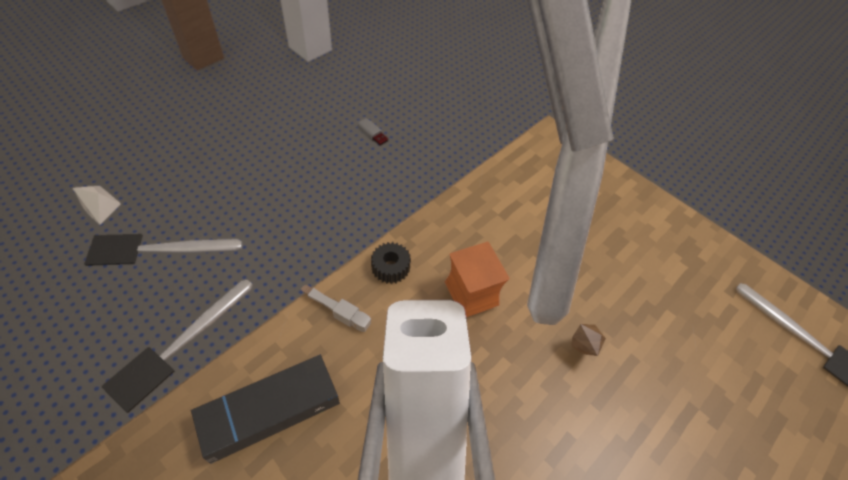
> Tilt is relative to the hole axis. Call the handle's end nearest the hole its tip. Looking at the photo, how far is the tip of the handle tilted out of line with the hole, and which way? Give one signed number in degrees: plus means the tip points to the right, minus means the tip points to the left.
-6°
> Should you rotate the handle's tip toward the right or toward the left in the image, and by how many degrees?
Toward the right, 6°
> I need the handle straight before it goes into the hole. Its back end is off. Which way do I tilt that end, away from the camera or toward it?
Toward the camera.
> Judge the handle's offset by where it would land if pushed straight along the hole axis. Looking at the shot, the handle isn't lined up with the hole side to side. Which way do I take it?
Left
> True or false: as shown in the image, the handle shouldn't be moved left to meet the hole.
False
